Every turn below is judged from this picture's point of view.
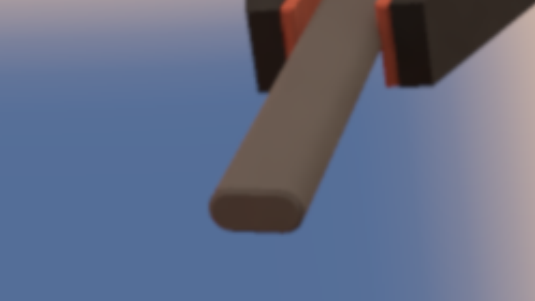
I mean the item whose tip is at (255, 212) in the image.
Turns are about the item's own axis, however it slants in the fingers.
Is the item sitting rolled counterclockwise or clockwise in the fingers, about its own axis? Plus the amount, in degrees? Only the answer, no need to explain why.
Clockwise, 5°
